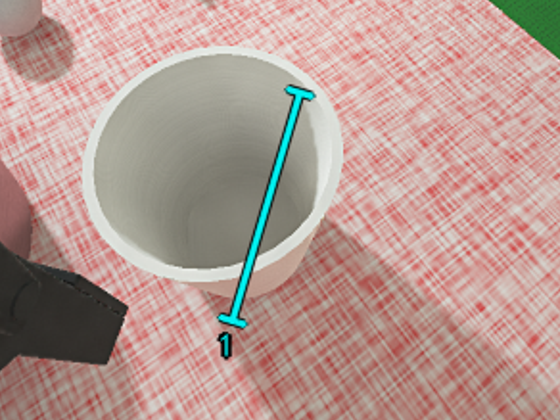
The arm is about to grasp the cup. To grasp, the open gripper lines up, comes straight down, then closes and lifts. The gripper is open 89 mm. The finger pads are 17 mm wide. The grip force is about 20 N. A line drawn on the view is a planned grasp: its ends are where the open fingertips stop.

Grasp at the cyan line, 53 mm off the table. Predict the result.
It's held firmly, and lifts cleanly.
